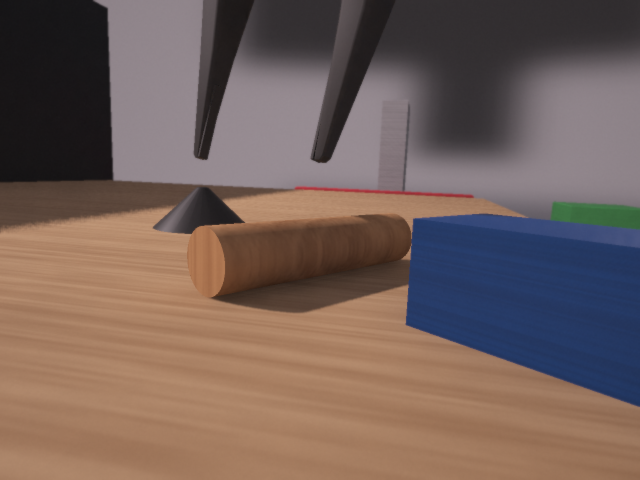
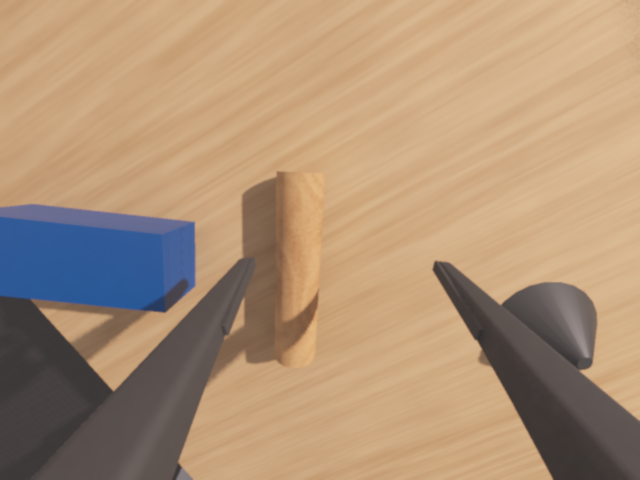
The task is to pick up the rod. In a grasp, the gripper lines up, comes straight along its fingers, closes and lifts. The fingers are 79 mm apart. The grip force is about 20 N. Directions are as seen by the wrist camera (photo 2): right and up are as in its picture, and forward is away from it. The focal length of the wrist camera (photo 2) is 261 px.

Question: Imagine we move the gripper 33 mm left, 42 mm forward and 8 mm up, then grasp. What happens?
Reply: It's held firmly, and lifts cleanly.
